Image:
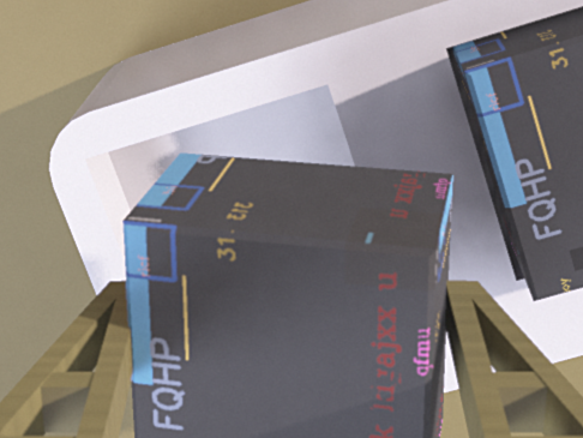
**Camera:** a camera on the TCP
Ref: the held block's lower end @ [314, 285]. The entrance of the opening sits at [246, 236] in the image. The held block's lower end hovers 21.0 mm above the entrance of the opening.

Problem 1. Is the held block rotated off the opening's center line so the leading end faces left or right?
Right
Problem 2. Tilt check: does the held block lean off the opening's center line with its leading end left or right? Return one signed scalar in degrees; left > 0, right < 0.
-10
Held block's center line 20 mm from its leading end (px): [282, 359]
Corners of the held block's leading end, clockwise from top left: [187, 156], [447, 176], [438, 411], [195, 382]
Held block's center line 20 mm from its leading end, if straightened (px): [311, 354]
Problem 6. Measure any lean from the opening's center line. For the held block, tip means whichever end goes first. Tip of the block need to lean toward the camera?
No
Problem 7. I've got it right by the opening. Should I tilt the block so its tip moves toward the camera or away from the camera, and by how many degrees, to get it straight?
Tip away from the camera, 4°
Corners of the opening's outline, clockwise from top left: [84, 158], [327, 84], [403, 312], [170, 378]
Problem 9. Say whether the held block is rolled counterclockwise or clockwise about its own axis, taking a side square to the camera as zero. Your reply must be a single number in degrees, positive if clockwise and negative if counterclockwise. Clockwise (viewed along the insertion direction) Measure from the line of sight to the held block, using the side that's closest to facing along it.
-20
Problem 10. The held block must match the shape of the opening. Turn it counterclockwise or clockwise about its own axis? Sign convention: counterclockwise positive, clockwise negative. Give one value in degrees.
18
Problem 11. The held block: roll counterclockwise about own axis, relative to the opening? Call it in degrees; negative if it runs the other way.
-18
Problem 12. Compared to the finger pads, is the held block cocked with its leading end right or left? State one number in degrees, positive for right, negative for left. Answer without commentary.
12
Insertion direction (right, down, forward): [0.03, -0.25, 0.97]
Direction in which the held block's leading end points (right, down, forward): [0.21, -0.29, 0.93]
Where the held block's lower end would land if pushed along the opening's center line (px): [316, 228]
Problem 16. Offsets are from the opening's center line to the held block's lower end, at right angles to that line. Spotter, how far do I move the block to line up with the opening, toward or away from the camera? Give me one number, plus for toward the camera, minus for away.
-2.9 mm
